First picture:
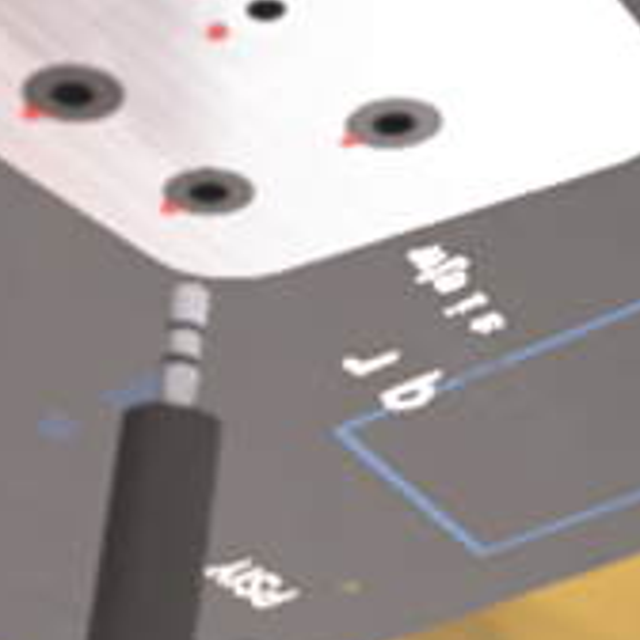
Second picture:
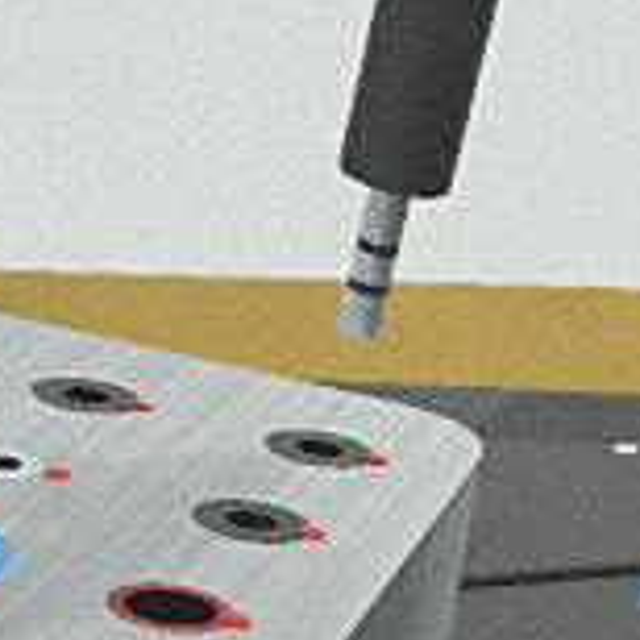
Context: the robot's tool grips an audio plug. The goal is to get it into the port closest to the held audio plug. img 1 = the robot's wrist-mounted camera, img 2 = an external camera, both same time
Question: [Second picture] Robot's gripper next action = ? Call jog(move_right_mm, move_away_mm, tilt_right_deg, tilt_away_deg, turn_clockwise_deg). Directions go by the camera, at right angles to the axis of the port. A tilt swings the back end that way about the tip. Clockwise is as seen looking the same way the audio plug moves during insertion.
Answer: jog(-1.5, 0.8, -4, 5, 0)
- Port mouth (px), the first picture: (208, 192)
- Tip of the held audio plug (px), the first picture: (191, 289)
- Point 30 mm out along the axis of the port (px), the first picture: (206, 477)
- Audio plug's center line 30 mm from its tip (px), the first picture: (148, 591)
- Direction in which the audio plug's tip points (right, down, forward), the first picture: [0.15, -0.87, 0.48]
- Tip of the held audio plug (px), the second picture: (356, 335)
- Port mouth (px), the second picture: (320, 449)
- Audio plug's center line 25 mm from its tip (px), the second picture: (425, 46)
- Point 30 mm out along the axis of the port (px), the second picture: (373, 99)
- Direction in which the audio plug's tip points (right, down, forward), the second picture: [-0.25, 0.87, 0.42]
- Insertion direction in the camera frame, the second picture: [-0.17, 0.92, 0.36]
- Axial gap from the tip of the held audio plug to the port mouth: 11 mm
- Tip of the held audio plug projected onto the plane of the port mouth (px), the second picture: (337, 454)
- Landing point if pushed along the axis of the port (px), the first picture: (192, 195)
